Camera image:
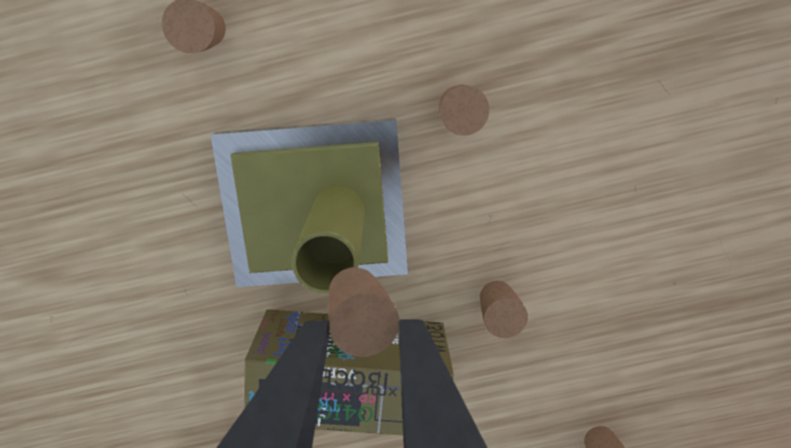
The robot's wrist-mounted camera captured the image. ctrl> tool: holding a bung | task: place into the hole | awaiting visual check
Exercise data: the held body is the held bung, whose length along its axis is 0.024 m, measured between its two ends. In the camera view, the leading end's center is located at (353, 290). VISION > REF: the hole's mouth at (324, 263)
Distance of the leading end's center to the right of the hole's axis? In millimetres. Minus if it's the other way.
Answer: +10.8
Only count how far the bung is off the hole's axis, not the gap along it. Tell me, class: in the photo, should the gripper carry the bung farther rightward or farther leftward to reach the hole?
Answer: It should carry it farther leftward.
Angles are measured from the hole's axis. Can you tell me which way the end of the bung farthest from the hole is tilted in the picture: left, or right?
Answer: Right
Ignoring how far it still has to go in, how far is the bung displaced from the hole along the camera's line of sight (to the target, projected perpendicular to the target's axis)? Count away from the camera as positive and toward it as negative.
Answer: +2.3 mm
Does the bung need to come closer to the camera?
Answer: Yes.
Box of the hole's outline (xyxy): [295, 235, 354, 290]
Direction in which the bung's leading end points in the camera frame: [-0.20, -0.30, 0.93]
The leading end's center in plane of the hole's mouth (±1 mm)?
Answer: No
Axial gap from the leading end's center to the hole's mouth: 12.0 mm
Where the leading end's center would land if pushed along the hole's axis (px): (355, 275)
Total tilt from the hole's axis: 10.4°
